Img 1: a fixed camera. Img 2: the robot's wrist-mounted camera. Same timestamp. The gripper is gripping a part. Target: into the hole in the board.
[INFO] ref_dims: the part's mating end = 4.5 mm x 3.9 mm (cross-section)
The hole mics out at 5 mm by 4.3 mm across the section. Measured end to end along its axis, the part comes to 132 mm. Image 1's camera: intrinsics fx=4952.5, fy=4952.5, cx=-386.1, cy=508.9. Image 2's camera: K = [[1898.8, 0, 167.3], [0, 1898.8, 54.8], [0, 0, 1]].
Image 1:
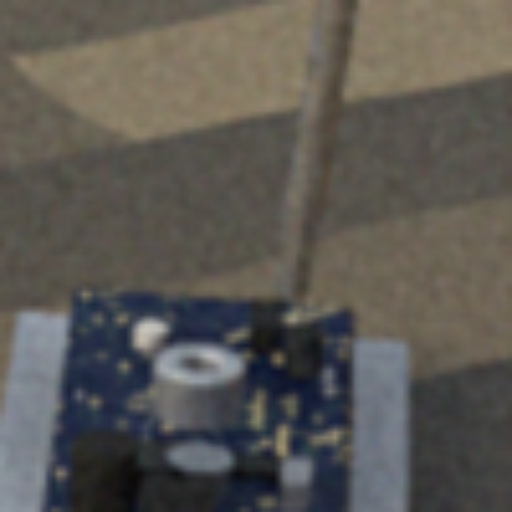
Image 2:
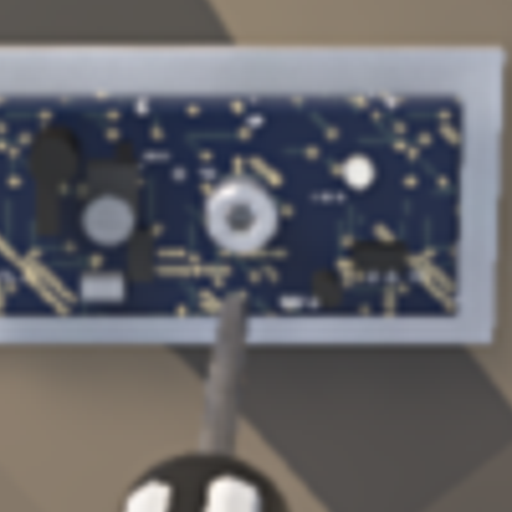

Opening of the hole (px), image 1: (200, 361)
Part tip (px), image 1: (291, 291)
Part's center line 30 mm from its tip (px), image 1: (329, 56)
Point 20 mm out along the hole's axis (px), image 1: (213, 202)
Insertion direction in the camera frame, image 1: [-0.02, 0.89, 0.45]
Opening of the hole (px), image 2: (242, 220)
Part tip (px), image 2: (235, 304)
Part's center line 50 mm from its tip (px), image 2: (214, 469)
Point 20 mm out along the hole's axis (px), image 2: (247, 263)
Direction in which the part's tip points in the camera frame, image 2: [0.08, -0.27, 0.96]
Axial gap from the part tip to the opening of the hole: 10.4 mm
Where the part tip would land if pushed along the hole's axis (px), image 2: (232, 281)
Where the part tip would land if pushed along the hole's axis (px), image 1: (283, 373)
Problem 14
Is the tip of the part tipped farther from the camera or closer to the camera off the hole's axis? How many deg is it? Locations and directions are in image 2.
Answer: Closer, 3°
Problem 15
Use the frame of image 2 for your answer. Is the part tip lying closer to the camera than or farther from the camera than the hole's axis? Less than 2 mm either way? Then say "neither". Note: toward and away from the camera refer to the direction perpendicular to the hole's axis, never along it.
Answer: Farther
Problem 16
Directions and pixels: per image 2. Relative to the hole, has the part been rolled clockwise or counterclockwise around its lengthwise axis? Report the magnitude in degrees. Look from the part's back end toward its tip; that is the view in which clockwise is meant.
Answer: Hard to tell from this view: somewhere between 35° clockwise and 5° counterclockwise. I'd look again from closer, or from another side.
